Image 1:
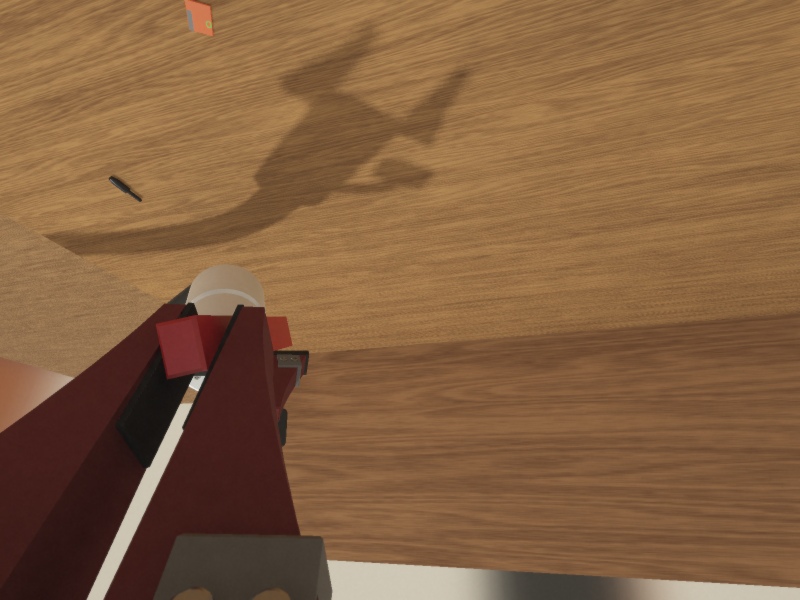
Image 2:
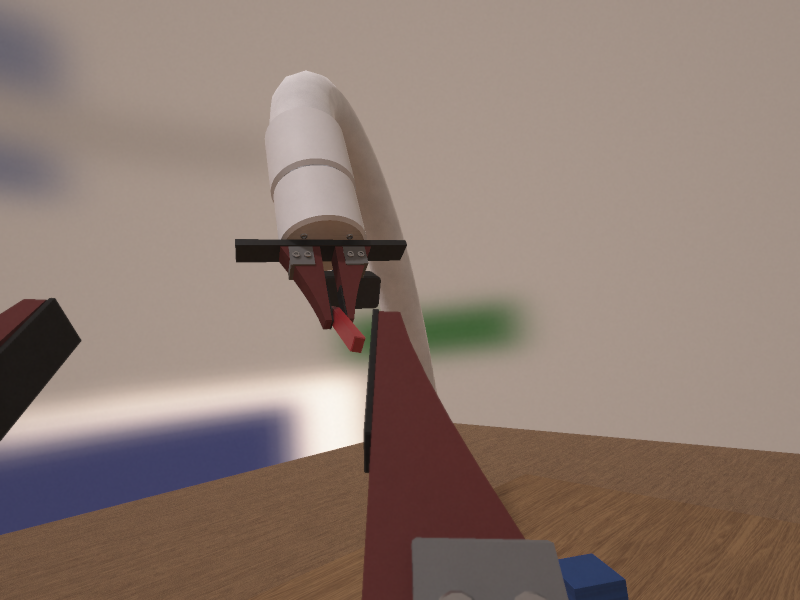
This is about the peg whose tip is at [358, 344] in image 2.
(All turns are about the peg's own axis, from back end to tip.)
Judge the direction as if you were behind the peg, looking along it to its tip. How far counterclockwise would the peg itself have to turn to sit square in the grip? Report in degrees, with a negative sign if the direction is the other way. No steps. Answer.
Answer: -14.7

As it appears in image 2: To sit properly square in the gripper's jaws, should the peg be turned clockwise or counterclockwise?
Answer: counterclockwise

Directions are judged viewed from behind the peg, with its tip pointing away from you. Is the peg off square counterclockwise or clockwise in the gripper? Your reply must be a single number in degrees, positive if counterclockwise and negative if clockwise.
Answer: +14.7

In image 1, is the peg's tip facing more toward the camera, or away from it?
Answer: away
